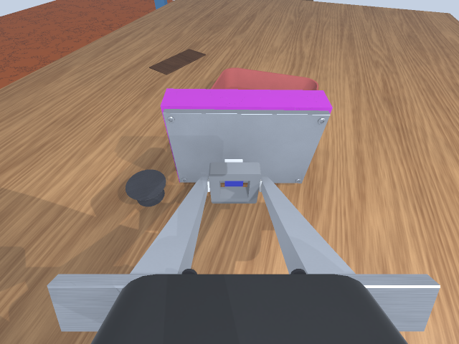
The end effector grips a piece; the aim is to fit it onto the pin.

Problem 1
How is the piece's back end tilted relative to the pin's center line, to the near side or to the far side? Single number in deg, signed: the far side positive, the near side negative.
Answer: 0

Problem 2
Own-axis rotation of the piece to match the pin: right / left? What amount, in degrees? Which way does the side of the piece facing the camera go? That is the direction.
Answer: right, 1°

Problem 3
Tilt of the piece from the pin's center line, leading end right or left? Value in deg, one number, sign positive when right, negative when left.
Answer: 0

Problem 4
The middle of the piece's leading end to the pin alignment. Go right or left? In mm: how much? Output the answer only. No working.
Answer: left, 0.4 mm

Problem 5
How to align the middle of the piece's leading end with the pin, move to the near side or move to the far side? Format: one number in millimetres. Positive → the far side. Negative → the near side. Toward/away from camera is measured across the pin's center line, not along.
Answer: 13.6

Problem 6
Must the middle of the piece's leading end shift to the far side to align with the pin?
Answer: yes

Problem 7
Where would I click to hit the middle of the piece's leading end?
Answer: [234, 178]

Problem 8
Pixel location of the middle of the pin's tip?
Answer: [233, 183]

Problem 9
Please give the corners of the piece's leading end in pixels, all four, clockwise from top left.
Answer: [209, 162], [259, 162], [255, 192], [212, 192]

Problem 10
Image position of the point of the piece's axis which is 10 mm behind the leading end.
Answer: [234, 187]

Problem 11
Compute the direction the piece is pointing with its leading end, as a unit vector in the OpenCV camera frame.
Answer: [0.00, -0.76, 0.65]

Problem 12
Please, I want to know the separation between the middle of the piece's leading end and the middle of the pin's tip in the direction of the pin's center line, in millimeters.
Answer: 4.8 mm

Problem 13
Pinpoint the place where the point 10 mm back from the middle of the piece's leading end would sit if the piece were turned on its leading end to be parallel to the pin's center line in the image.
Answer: [234, 187]

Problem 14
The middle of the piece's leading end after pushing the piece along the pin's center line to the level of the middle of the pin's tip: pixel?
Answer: [234, 174]
